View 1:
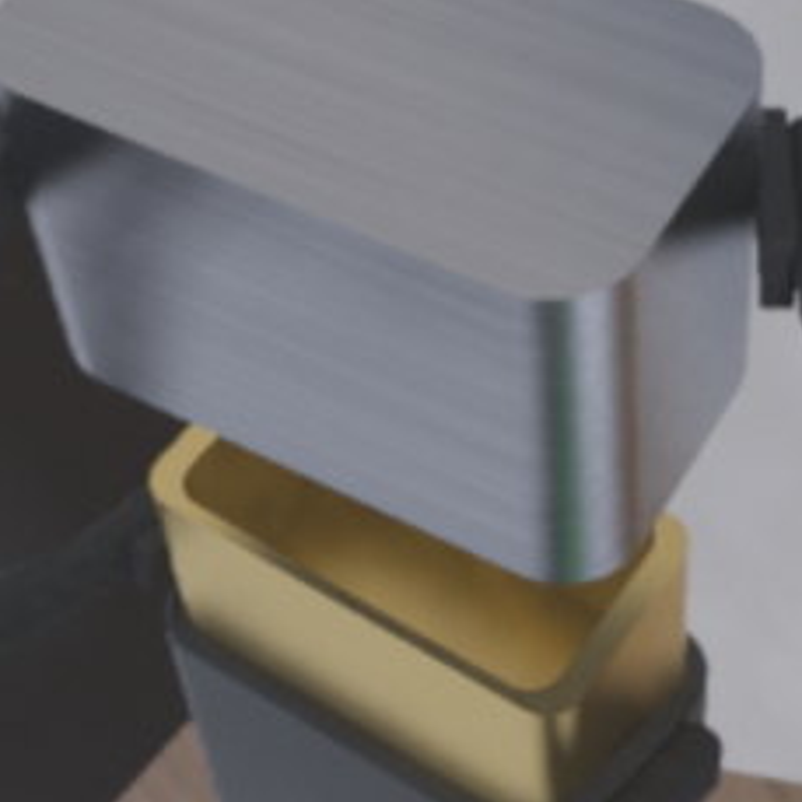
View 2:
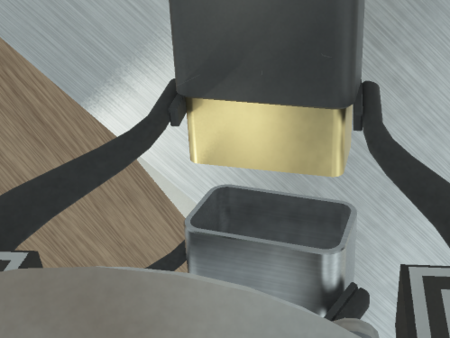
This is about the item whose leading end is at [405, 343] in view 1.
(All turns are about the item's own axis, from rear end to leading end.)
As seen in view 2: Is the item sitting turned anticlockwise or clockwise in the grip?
anticlockwise
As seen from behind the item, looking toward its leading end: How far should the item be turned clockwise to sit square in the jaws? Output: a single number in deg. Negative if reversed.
-26
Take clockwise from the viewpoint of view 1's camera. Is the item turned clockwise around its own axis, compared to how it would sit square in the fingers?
yes
